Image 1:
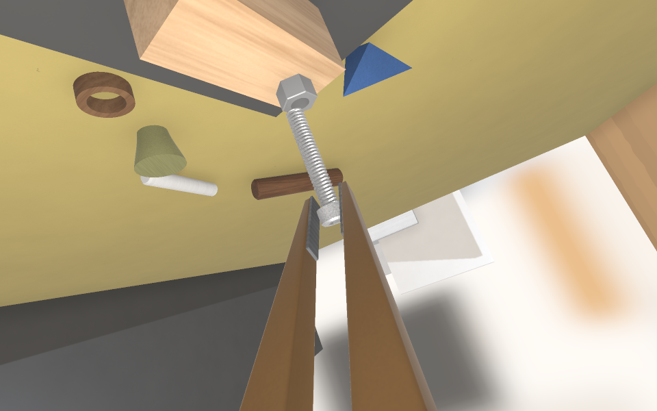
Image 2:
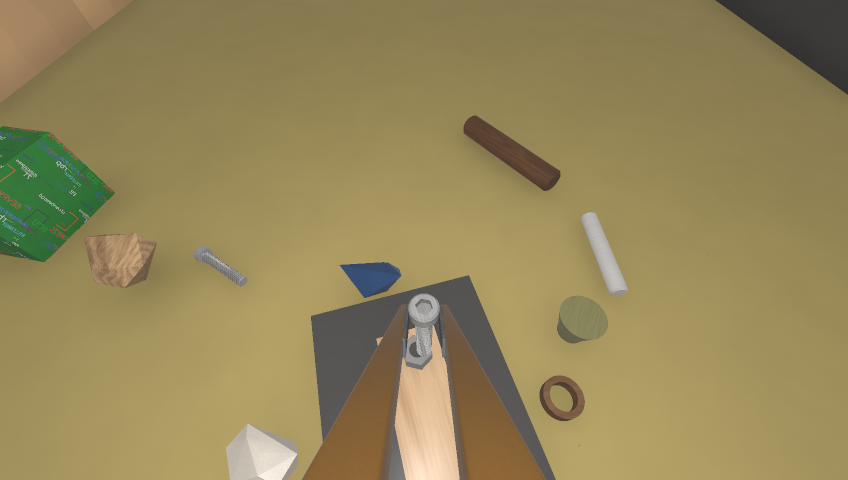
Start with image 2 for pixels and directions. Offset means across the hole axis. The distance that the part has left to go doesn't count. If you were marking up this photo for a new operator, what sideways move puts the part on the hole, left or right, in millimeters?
Left, 3.6 mm
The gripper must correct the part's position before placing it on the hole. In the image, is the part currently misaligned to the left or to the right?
To the right
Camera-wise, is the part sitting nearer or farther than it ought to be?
nearer
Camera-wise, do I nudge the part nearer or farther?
farther
